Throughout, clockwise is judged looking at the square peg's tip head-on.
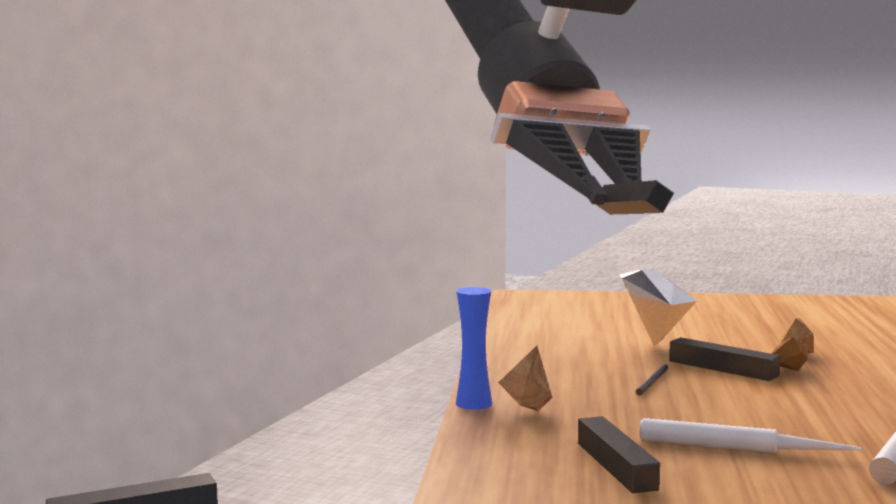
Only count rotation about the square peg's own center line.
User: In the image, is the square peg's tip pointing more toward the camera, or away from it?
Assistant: Toward

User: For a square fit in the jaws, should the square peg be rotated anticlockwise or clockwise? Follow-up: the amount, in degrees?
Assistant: Anticlockwise, 29.5°
